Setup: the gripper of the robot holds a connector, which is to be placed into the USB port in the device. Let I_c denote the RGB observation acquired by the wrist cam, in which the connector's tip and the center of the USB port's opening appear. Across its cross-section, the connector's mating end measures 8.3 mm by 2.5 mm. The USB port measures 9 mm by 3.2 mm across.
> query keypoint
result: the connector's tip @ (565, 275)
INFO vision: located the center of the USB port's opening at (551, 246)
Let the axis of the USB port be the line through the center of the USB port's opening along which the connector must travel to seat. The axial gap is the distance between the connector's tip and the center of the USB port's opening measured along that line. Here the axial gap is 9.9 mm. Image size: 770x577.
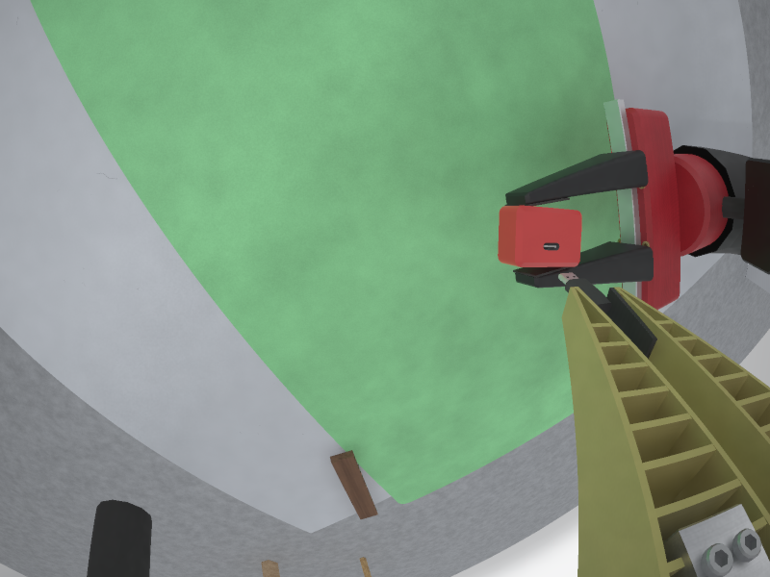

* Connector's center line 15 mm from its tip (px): (587, 294)
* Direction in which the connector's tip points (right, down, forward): [-0.23, -0.52, 0.82]

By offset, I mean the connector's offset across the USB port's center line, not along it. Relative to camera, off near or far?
Far

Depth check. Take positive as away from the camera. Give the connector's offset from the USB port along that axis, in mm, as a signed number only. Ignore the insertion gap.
+2

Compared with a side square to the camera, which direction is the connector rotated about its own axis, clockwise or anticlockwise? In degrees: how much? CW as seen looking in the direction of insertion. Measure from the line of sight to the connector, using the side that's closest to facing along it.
31.8° anticlockwise

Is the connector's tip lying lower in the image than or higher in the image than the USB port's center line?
Lower

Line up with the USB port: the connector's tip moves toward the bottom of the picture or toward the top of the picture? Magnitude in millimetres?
11 mm up

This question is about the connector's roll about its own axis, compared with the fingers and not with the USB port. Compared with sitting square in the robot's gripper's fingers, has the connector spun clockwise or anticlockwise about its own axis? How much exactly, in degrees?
3.5° clockwise

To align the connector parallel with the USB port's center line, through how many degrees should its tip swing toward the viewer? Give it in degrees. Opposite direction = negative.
-4.1

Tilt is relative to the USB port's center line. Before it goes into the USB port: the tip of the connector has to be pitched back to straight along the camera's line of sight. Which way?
Away from the lens

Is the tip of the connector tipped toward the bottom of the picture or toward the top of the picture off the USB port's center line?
Up
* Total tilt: 21.1°
